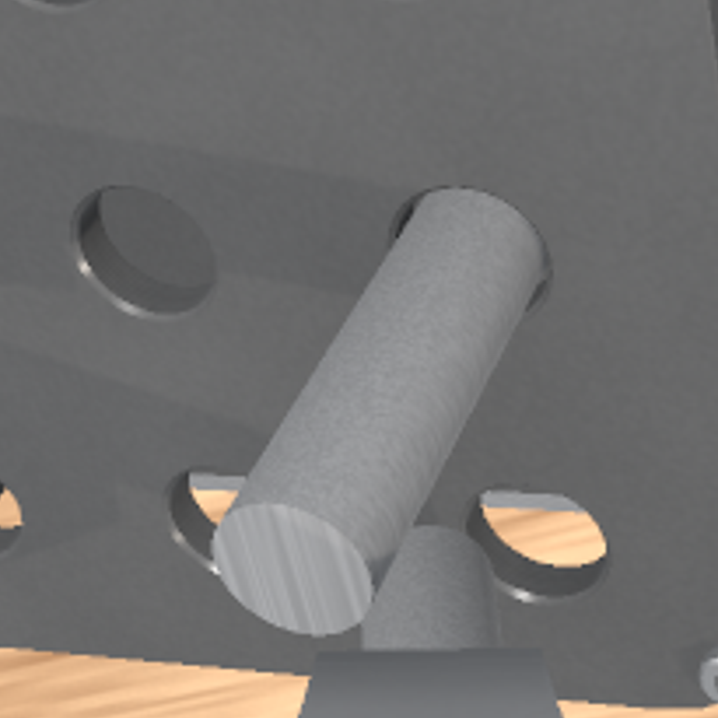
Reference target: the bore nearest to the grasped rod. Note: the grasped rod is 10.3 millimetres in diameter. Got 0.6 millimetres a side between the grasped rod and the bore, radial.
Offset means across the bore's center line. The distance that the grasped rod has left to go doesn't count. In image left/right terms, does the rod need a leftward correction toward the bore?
No

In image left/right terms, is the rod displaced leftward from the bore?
Yes

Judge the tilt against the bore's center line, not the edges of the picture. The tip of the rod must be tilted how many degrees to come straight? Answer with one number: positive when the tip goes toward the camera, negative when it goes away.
+18°

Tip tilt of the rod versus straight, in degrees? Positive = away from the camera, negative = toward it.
+18°

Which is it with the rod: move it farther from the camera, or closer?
Move it closer to the camera, 3 mm.

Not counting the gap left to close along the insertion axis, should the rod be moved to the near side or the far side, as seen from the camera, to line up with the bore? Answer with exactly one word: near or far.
near

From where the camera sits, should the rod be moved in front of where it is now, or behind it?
in front

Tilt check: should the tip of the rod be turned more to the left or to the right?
right
